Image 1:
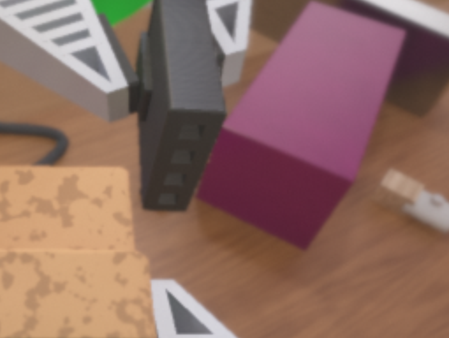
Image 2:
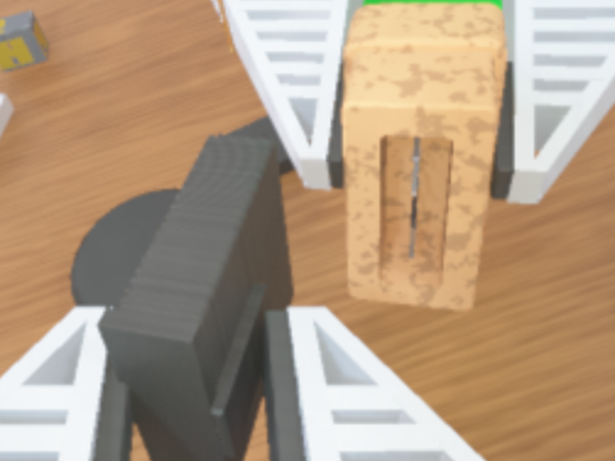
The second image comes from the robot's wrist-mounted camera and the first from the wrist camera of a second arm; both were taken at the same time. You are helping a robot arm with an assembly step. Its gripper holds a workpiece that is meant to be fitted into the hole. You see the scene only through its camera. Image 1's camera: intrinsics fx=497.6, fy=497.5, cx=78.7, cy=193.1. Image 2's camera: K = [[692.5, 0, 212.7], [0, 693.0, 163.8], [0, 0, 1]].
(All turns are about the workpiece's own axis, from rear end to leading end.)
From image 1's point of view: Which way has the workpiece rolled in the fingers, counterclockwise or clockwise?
clockwise
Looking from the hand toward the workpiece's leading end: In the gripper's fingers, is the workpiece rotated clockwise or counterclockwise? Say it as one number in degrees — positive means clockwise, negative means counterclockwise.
-10
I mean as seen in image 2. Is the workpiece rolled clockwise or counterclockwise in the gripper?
counterclockwise
